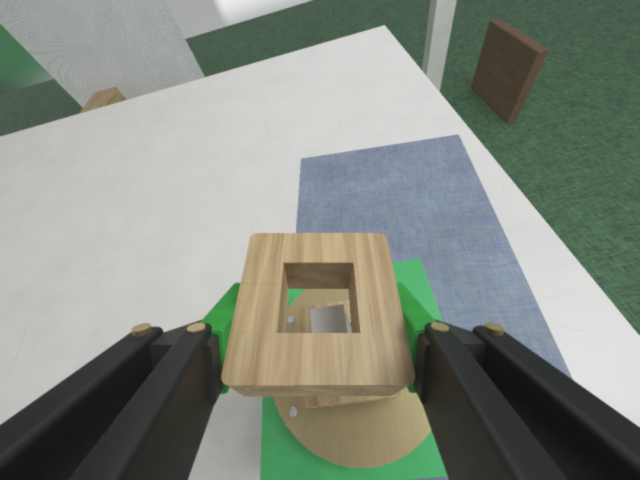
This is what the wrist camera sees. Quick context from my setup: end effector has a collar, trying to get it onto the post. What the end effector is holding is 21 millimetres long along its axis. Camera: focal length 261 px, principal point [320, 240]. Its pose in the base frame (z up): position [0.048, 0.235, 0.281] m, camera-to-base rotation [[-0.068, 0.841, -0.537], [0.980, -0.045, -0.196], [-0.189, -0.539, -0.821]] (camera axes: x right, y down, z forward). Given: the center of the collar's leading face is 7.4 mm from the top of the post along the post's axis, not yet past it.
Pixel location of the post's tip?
[328, 323]
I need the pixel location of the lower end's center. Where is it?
[318, 318]
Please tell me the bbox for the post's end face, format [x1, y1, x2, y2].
[310, 304, 348, 344]
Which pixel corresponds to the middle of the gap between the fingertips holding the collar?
[318, 305]
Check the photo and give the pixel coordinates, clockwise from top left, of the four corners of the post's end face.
[310, 309], [343, 304], [348, 339], [312, 344]
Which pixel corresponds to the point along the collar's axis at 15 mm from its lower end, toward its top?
[318, 302]
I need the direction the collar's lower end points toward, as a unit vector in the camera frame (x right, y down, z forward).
[0.00, 0.62, 0.79]
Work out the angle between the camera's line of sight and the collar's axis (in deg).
21
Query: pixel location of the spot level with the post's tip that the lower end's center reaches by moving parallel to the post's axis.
[321, 323]
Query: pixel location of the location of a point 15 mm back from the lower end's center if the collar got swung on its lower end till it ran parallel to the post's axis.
[310, 305]
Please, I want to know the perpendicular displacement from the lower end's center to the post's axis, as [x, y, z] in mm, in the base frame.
[0.1, 2.8, 0.0]
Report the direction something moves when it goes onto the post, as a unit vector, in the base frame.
[0.00, 0.00, -1.00]
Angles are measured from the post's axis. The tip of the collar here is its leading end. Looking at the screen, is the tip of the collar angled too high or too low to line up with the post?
Too low
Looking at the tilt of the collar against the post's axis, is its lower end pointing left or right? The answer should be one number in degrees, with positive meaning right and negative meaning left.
-11
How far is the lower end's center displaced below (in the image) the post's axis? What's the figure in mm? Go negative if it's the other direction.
-0.3
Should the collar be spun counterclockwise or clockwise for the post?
Counterclockwise
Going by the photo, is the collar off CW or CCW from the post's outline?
It's off 5° CW.
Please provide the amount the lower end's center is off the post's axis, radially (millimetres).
2.9
